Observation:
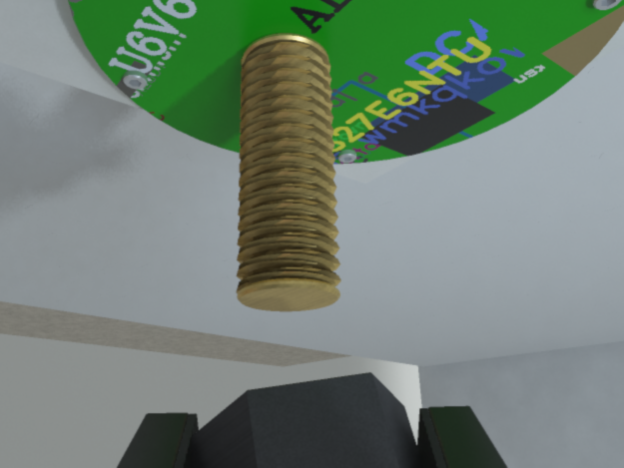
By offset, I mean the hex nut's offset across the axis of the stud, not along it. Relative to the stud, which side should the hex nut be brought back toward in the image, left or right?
Left

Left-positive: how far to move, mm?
1.8 mm

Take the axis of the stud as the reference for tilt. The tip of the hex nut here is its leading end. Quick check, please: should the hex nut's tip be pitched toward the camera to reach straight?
Yes

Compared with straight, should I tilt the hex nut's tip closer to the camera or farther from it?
Closer to the camera.

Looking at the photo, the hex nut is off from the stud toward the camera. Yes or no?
Yes

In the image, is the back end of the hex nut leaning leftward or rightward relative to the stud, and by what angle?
Rightward, 10°

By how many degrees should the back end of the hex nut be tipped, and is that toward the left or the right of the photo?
10°, toward the left.
